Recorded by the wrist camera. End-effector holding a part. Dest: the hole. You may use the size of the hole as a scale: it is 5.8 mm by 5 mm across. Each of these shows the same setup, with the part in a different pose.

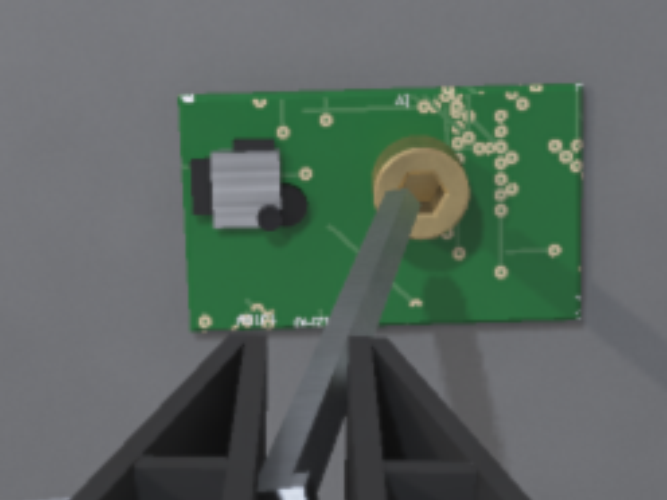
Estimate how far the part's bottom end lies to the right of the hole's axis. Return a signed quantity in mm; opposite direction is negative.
-3.1
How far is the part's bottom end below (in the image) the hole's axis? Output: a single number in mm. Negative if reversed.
-1.0
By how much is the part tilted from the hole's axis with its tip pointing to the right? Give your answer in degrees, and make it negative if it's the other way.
8.7
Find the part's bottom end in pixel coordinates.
(400,206)
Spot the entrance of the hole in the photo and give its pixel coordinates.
(421,194)

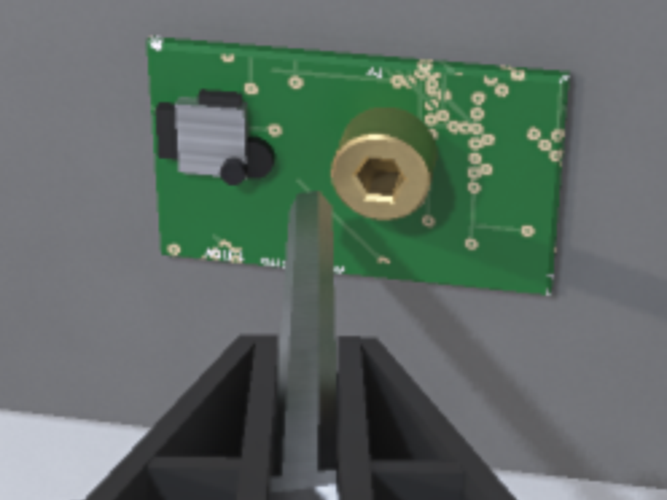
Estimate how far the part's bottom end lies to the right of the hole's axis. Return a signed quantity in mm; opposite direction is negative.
-6.5
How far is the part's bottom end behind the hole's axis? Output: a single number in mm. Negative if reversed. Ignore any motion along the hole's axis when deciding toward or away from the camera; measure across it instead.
4.7
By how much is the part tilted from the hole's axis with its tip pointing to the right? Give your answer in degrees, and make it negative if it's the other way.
-5.5
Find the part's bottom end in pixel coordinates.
(310,209)
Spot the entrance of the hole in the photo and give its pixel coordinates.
(379,179)

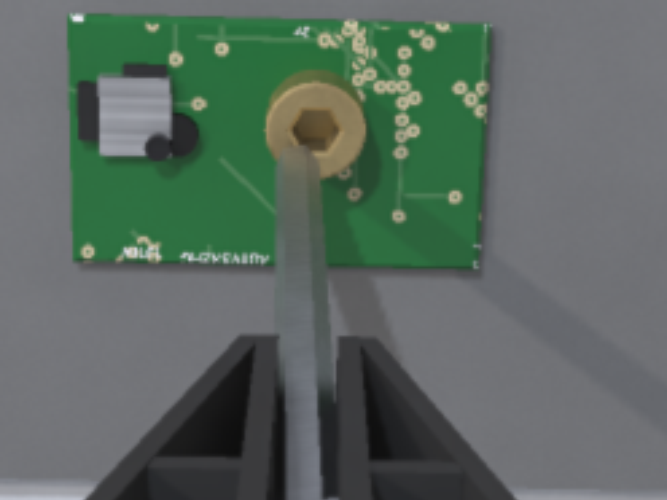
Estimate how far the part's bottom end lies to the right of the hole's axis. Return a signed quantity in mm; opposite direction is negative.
-2.0
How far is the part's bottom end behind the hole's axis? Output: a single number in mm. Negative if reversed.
3.1
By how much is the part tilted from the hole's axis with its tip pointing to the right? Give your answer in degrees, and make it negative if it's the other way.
-1.5
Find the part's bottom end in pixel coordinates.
(297,163)
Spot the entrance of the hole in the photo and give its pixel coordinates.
(315,131)

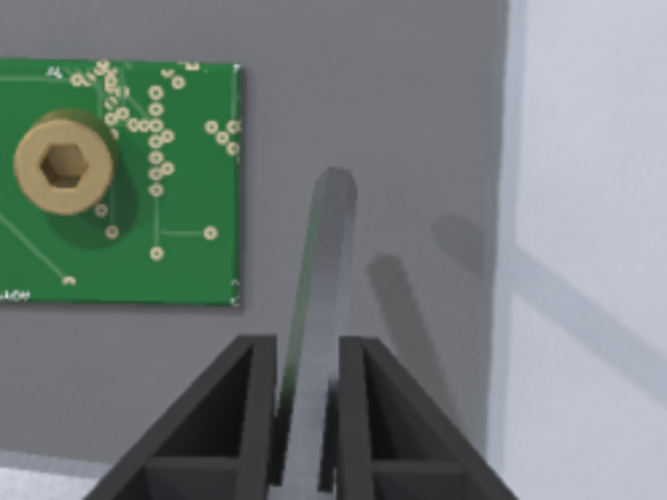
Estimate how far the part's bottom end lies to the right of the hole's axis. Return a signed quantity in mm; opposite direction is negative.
32.8
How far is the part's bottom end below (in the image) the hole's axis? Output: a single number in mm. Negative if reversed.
0.7
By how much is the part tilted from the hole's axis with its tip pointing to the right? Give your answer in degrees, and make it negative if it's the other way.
2.6
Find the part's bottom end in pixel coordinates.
(336,185)
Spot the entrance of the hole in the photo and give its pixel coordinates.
(62,168)

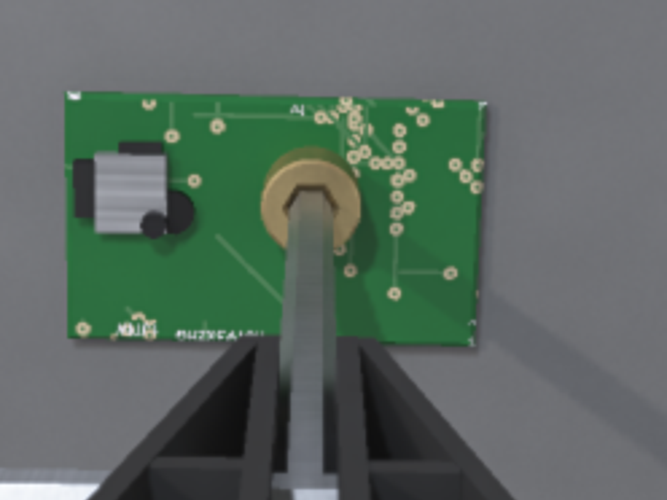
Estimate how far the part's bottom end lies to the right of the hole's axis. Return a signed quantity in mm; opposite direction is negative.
0.0
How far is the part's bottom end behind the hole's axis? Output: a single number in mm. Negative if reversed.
0.0
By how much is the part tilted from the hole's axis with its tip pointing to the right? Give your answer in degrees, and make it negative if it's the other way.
0.0
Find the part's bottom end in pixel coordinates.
(311,209)
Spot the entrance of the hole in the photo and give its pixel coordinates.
(311,208)

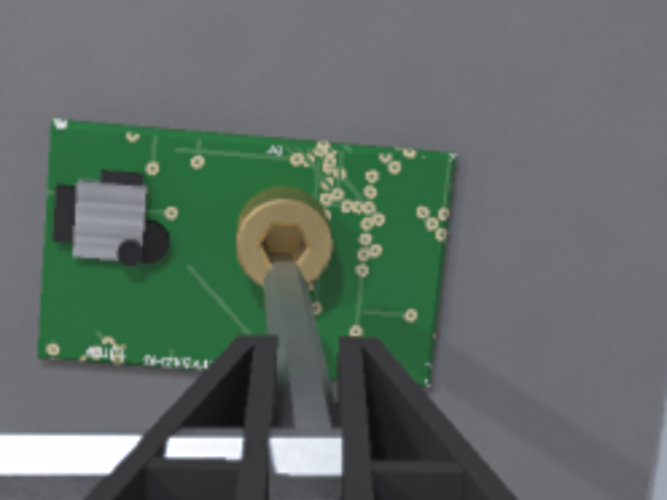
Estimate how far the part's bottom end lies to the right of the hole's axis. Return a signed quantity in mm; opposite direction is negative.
-0.1
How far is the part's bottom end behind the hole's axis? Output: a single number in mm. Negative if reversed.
2.1
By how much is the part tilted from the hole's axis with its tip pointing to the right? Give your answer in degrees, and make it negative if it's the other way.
-1.0
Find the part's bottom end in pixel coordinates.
(284,280)
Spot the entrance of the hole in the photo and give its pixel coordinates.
(284,246)

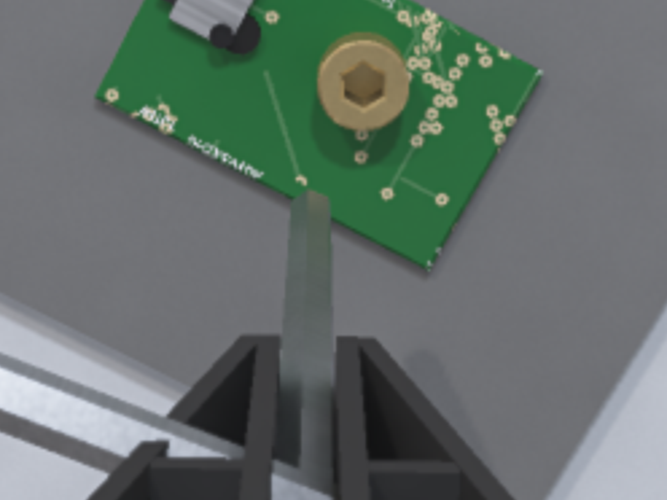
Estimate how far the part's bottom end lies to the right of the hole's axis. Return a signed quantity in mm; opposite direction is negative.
-6.3
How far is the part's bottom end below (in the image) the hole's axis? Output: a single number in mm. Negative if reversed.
10.7
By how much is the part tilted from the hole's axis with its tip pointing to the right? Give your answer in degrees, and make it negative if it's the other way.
-0.8
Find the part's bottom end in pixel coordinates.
(310,209)
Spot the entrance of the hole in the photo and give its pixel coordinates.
(363,86)

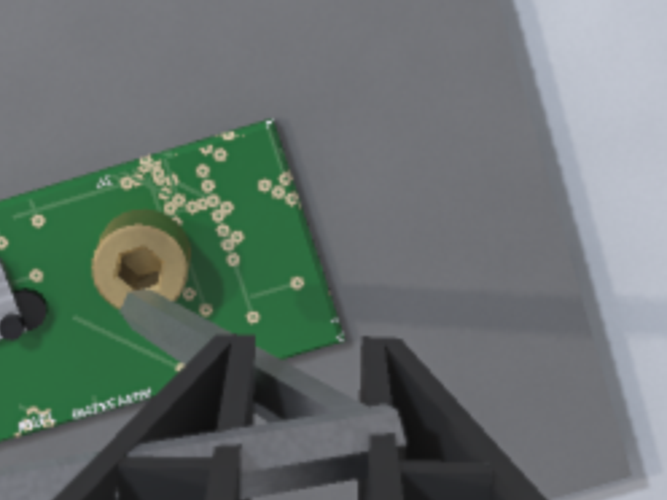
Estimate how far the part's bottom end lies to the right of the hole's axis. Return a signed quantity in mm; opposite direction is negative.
1.3
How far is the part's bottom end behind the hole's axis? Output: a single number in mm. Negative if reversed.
0.2
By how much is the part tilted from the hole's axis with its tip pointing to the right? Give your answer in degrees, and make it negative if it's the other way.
-12.2
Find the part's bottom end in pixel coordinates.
(140,308)
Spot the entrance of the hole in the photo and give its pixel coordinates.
(139,271)
